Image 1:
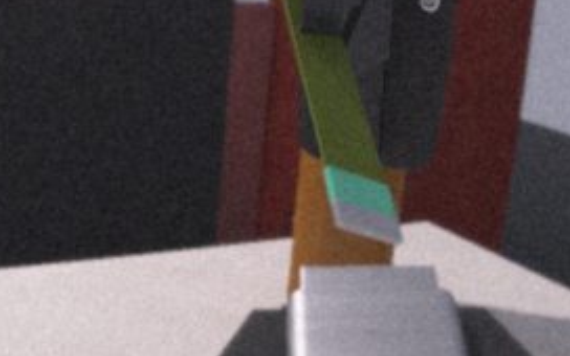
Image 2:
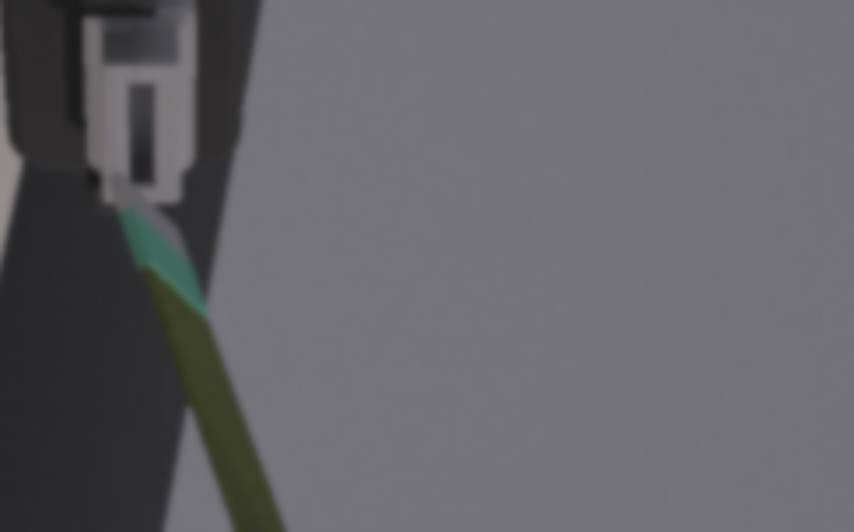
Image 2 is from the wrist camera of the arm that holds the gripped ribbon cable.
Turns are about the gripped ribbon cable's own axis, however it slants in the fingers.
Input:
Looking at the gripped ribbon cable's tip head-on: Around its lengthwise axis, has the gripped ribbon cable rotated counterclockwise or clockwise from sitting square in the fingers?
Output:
Clockwise
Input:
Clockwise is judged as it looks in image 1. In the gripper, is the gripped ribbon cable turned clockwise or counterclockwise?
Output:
Clockwise
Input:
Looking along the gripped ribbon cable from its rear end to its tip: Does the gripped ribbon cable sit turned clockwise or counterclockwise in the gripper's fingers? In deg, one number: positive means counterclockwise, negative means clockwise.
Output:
30
